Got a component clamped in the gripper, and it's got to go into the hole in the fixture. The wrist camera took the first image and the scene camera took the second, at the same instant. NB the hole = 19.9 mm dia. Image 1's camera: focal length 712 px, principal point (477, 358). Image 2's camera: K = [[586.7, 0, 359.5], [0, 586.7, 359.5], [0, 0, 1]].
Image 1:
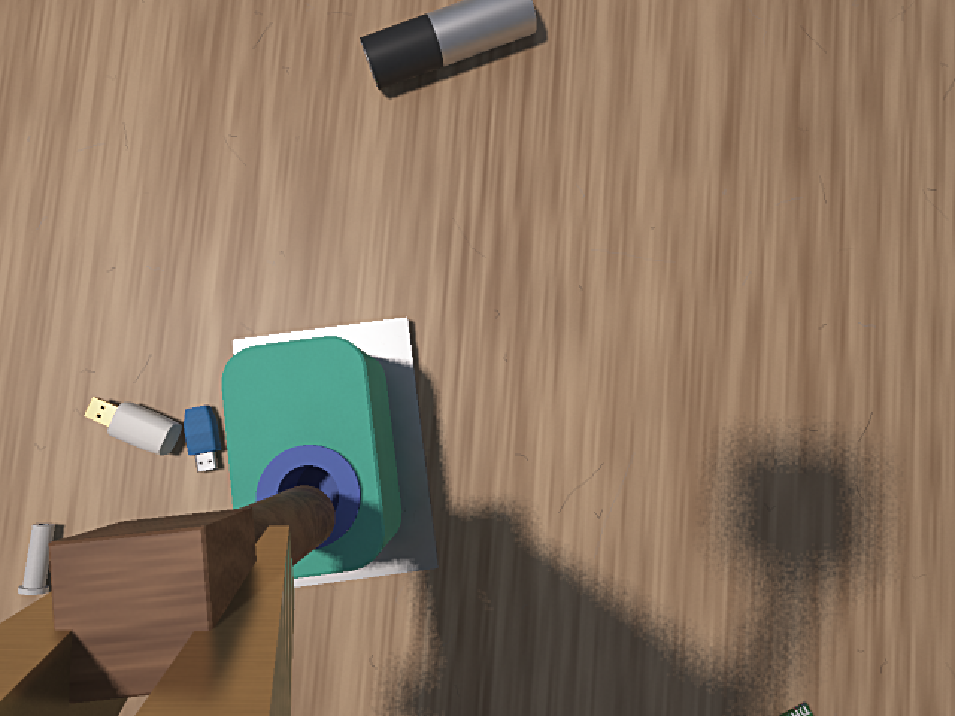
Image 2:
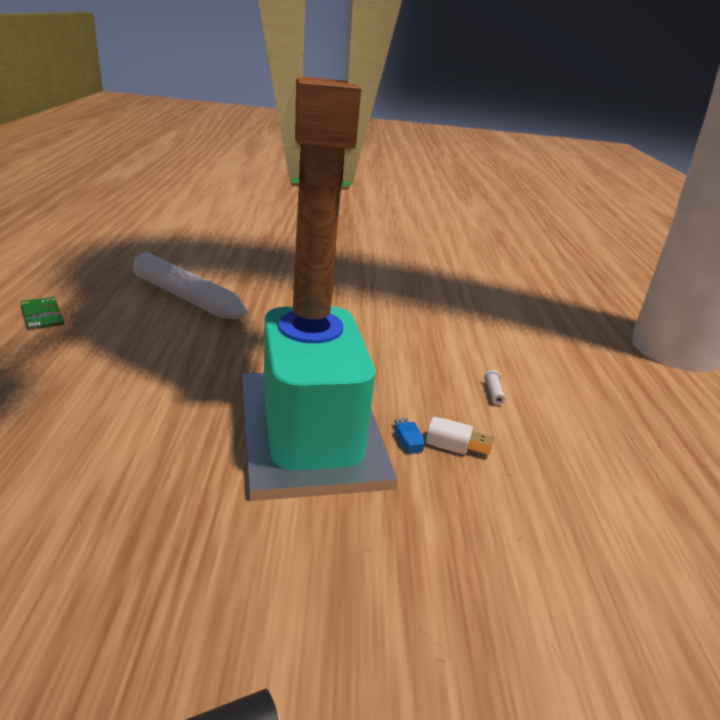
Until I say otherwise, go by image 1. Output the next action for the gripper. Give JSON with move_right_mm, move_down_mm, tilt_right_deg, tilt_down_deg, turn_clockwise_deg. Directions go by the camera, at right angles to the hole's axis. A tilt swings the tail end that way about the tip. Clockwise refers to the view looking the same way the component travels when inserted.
{"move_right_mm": 0.0, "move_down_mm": -5.9, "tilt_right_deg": 1, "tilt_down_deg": -2, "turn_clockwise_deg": 0}
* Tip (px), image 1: (303, 517)
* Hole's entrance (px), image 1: (307, 496)
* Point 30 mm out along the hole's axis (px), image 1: (281, 506)
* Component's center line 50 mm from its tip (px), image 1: (250, 547)
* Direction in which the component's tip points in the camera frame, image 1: [0.01, 0.08, 1.00]
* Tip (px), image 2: (311, 310)
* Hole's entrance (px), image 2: (311, 323)
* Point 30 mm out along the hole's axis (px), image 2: (314, 269)
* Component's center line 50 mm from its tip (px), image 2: (317, 215)
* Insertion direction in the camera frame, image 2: [-0.09, 0.85, 0.52]
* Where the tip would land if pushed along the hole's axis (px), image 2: (311, 318)
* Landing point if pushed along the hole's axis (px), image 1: (307, 515)
